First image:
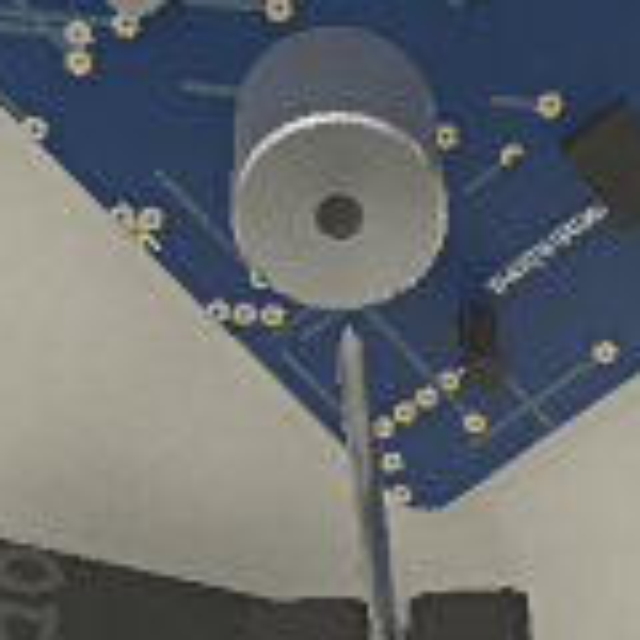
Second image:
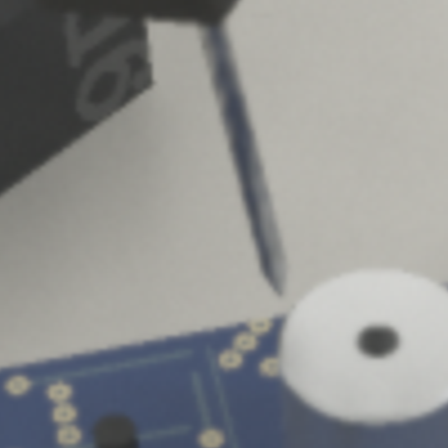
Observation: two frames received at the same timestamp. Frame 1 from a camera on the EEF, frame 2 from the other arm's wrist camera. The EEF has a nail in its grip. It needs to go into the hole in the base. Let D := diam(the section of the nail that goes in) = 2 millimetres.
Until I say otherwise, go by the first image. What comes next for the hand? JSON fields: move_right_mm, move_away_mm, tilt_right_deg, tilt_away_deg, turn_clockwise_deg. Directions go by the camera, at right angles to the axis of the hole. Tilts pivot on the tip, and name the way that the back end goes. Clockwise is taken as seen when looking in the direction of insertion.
{"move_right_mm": -0.2, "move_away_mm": -7.5, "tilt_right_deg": -3, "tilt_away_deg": -7, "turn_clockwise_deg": 0}
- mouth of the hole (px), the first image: (339, 217)
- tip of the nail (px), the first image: (348, 326)
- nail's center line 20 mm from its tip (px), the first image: (370, 514)
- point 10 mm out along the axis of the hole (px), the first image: (342, 288)
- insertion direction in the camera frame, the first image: [-0.08, -0.63, 0.77]
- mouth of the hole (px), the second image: (377, 341)
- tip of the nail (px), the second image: (281, 296)
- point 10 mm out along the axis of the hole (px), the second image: (374, 244)
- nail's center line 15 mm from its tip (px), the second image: (243, 147)
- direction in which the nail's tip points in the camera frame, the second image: [0.14, 0.57, 0.81]
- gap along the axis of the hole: 1.6 mm
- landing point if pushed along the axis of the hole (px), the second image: (283, 312)
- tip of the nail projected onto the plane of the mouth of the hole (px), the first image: (347, 314)
